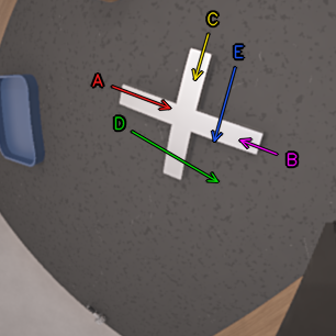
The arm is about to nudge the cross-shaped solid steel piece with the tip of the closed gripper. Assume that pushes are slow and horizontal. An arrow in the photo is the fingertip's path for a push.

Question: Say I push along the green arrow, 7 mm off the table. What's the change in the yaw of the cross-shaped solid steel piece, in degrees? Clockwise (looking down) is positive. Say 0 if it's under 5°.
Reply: -40
